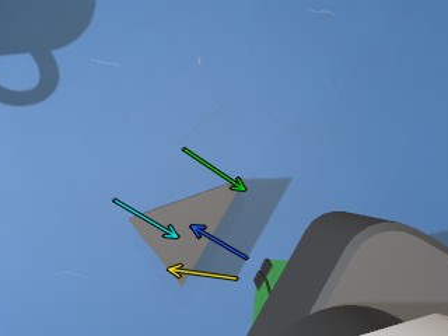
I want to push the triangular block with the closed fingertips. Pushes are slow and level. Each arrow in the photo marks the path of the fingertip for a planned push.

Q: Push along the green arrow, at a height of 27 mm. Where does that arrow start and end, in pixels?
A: From (184, 149) to (244, 189)

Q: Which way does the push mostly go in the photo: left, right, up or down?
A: right

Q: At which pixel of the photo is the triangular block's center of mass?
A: (186, 225)

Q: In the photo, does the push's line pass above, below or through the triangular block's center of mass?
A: Above it

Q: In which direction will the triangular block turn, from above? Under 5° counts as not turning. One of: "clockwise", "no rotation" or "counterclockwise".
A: clockwise
